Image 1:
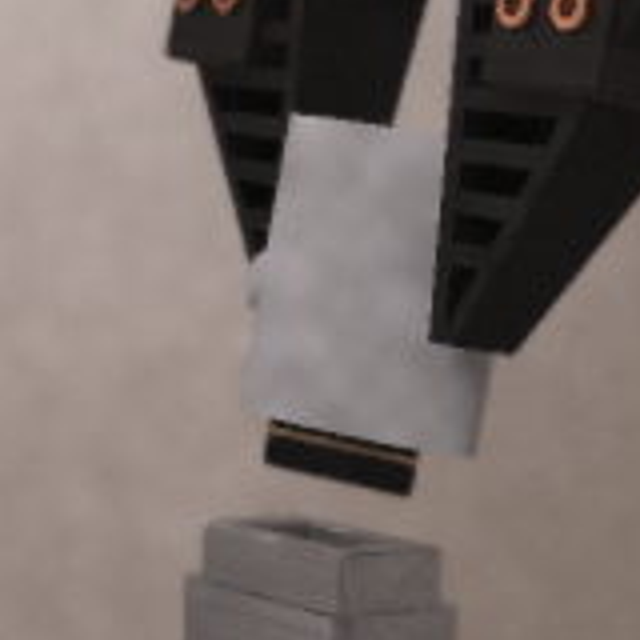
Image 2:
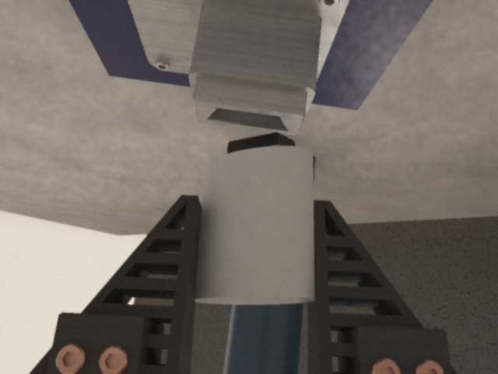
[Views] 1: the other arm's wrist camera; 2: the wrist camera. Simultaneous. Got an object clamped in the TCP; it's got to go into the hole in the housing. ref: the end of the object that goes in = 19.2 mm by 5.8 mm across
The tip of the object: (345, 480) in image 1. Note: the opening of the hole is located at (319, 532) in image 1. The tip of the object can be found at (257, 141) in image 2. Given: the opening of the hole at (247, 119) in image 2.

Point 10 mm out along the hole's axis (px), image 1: (321, 447)
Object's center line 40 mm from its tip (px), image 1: (407, 141)
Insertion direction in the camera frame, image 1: [-0.03, 1.00, 0.02]
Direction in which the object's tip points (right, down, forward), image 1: [-0.18, 0.98, 0.01]
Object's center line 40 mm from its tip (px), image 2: (250, 296)
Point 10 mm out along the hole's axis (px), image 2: (242, 153)
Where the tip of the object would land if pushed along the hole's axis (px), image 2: (259, 119)
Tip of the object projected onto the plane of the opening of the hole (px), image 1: (343, 536)
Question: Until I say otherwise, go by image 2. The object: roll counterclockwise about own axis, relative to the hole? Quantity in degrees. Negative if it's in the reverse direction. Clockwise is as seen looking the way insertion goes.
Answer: 29.2
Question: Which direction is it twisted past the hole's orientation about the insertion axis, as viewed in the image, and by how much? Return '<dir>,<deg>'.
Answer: counterclockwise,29.2
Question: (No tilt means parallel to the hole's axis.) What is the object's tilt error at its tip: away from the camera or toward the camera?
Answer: The tip is off by 7.3° away from the camera.
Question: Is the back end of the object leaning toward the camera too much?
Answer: Yes
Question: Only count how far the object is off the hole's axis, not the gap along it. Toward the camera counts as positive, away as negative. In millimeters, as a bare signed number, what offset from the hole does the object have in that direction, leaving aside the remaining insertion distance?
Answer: 1.1
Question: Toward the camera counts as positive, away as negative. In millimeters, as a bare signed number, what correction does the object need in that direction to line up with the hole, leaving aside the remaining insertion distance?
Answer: -1.1
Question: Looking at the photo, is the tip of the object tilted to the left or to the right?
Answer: To the left.
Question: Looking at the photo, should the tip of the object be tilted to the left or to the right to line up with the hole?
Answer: To the right.
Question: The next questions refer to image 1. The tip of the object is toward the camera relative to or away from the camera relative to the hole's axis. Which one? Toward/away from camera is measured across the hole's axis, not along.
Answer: Toward
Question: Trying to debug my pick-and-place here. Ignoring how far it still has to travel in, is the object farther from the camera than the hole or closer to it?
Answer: Closer
